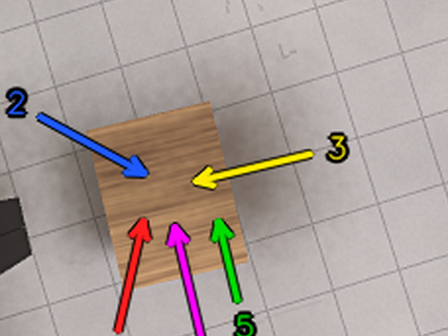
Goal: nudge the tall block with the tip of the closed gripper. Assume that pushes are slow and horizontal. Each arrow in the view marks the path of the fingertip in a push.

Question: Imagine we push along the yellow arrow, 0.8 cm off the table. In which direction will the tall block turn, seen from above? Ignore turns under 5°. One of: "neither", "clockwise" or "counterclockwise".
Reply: neither
